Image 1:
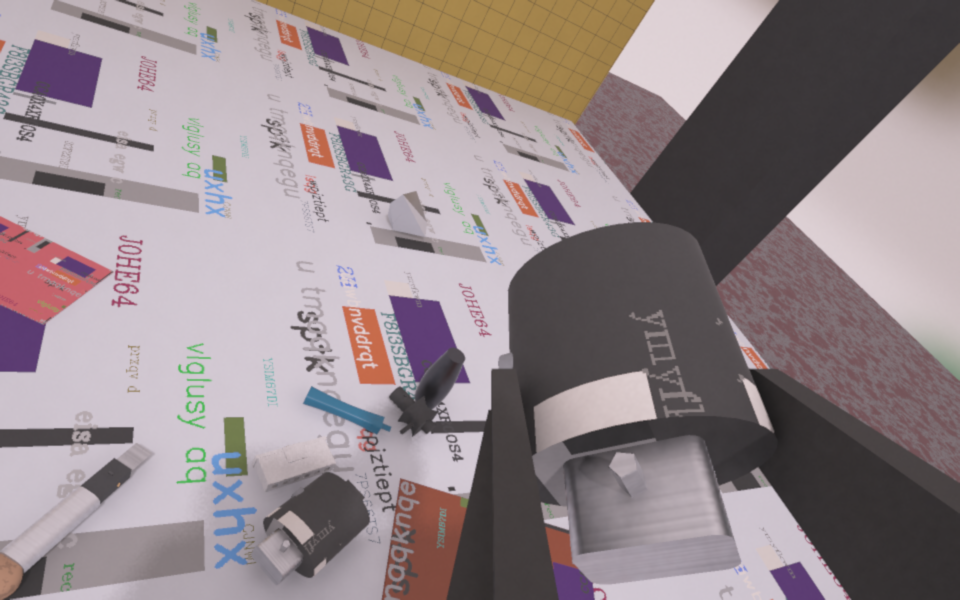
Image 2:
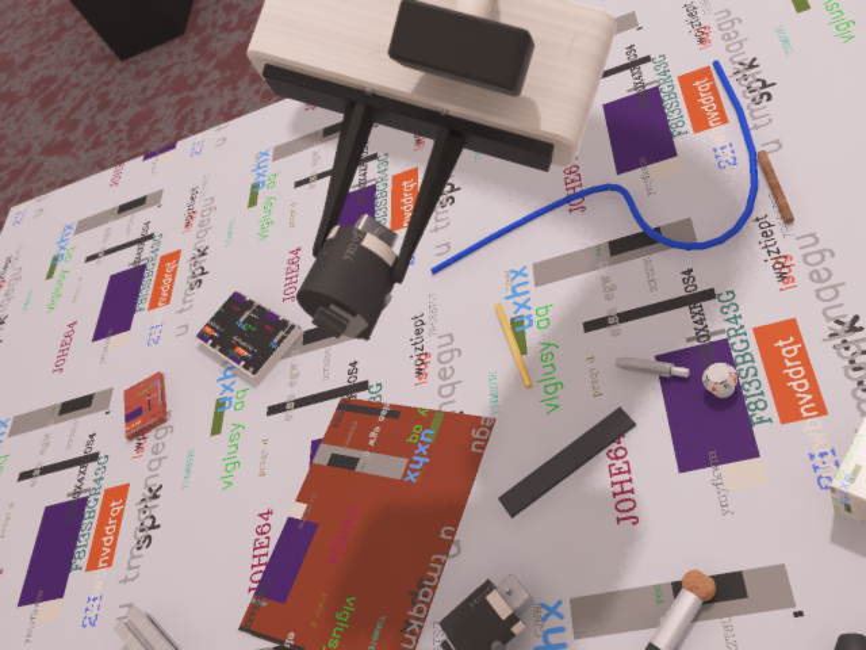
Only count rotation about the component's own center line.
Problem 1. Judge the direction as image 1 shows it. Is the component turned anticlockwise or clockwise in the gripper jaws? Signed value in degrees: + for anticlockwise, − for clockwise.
25
